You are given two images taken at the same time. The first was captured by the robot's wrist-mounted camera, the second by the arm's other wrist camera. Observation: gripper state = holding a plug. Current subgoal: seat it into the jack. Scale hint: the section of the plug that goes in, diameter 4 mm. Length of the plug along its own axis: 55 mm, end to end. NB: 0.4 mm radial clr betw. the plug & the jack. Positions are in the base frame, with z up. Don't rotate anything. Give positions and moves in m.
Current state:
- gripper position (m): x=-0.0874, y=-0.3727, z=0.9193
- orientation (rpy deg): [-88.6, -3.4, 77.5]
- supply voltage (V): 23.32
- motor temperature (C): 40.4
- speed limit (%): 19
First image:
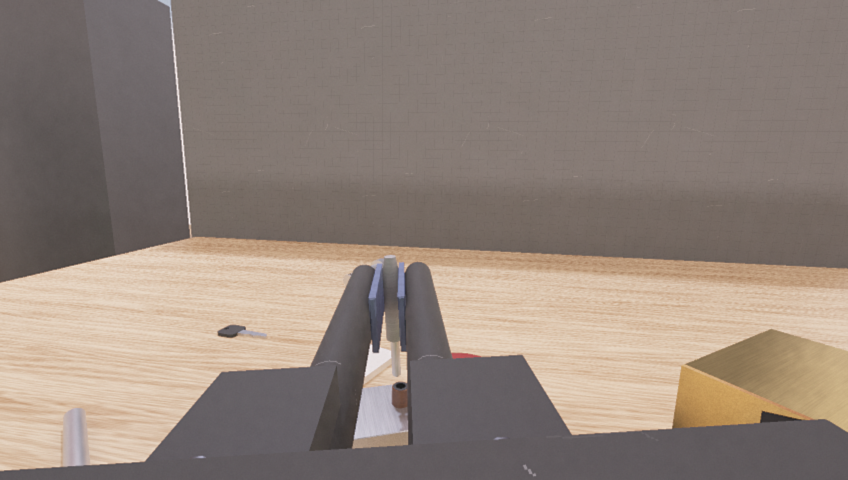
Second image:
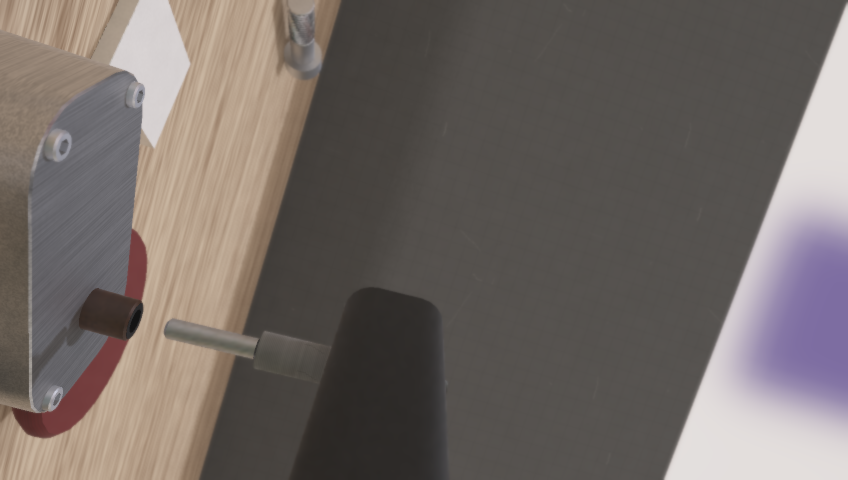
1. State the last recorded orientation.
[-88.6, -3.4, 77.5]
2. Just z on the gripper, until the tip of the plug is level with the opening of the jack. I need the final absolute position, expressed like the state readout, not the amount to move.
x=-0.0874, y=-0.3727, z=0.9126
